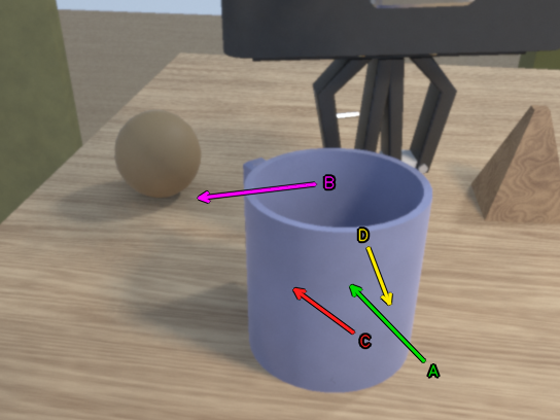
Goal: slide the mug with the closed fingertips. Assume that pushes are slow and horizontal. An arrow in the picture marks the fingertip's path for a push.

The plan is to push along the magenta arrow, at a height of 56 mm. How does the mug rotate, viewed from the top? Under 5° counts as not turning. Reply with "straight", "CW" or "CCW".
CCW
